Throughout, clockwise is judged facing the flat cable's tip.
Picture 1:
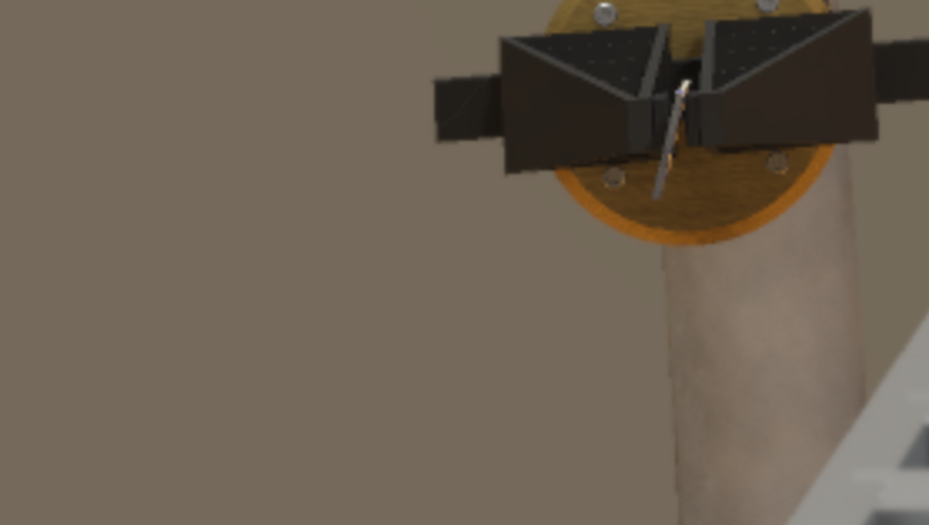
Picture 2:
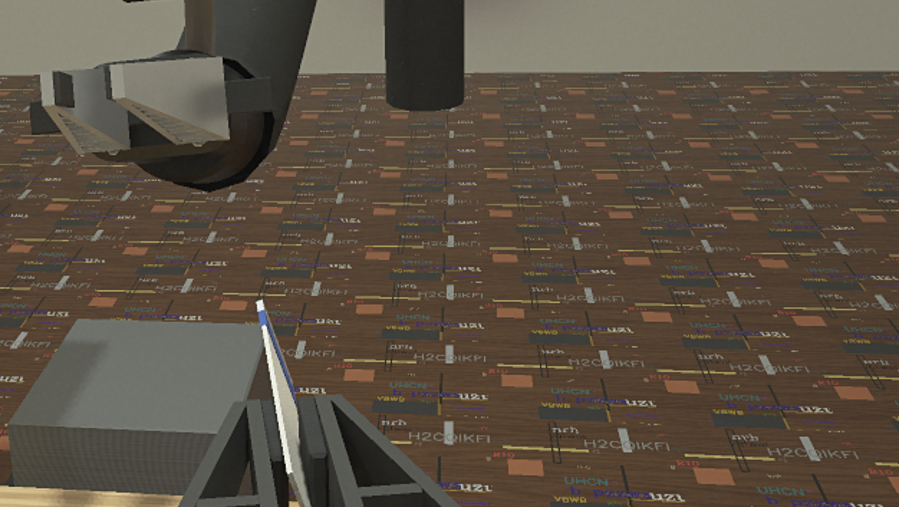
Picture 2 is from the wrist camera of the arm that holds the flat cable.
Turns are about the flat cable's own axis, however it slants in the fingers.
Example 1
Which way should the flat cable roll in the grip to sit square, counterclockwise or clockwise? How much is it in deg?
16.3 degrees counterclockwise
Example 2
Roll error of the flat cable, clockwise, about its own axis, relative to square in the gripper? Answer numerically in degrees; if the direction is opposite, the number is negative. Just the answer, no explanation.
16.3
